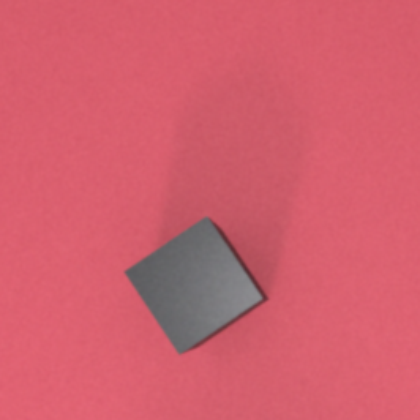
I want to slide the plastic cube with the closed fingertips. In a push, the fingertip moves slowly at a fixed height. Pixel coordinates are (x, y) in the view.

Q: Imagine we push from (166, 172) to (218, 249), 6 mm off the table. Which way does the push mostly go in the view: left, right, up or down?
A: down

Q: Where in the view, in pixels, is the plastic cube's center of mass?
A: (202, 286)

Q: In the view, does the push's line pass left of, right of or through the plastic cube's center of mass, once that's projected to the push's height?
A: Right of it

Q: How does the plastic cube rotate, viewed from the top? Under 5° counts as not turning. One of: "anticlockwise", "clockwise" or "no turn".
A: clockwise
